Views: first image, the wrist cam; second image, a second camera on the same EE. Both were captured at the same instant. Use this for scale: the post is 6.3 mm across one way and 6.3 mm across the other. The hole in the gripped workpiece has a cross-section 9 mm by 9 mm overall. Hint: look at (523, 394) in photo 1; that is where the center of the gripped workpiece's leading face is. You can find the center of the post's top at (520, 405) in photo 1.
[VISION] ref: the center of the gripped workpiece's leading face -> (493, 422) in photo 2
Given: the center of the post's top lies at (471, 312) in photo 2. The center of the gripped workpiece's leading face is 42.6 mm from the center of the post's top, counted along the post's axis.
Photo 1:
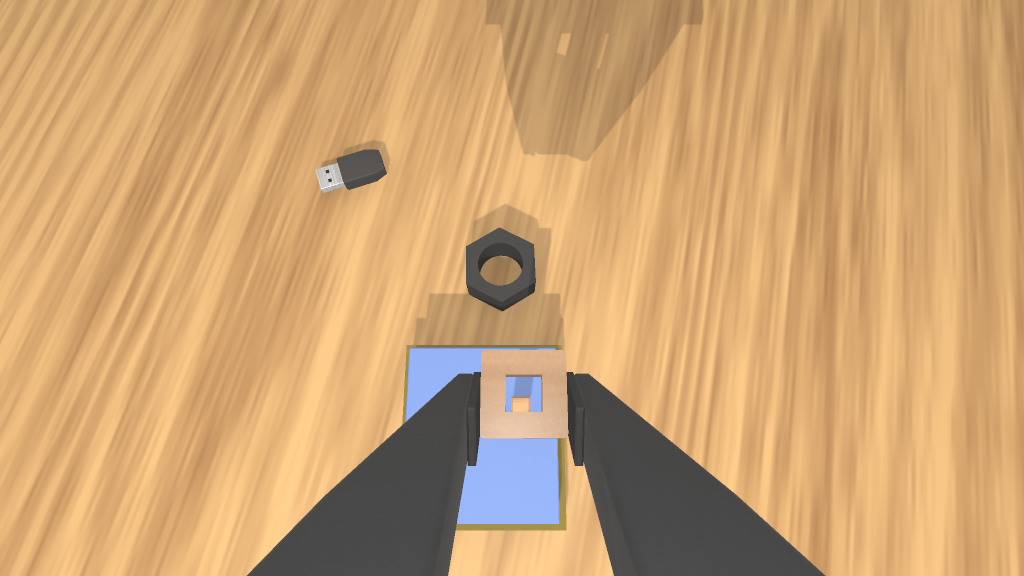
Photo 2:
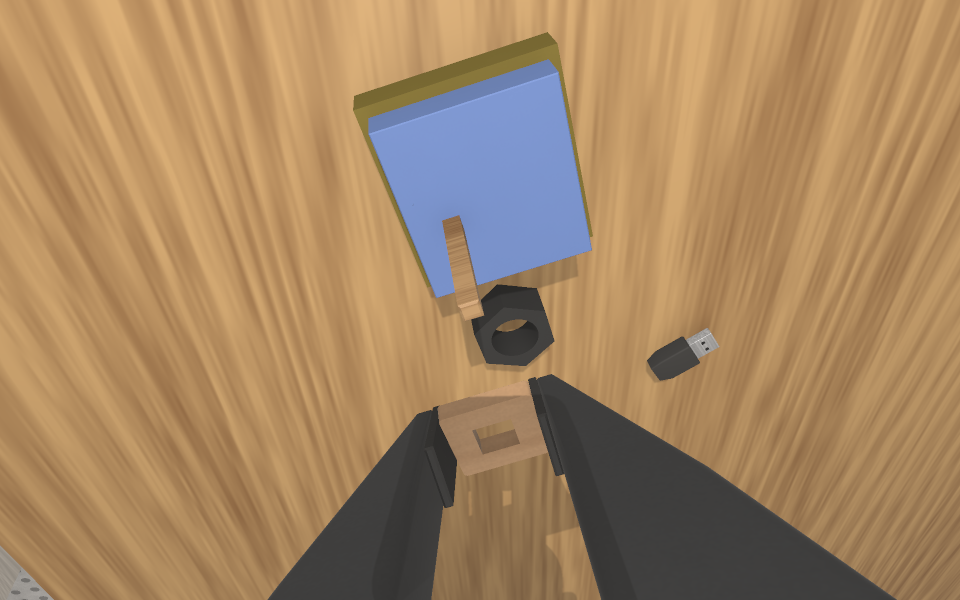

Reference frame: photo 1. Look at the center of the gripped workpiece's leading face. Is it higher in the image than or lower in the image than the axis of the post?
lower

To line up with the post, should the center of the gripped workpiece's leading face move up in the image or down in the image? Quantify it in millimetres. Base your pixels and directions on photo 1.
up, 1.4 mm

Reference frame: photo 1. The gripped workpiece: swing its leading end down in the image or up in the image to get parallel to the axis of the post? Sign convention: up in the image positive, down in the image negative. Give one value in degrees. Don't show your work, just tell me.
-1

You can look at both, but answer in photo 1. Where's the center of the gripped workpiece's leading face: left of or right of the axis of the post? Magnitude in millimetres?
0.0 mm
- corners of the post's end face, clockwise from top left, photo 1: (513, 398), (528, 398), (528, 413), (513, 413)
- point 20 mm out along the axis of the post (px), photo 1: (521, 399)
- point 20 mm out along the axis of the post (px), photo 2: (481, 359)
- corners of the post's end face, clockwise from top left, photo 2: (460, 308), (477, 303), (481, 315), (465, 320)
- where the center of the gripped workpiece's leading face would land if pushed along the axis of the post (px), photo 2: (469, 308)
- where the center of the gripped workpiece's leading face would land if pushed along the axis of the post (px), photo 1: (520, 410)
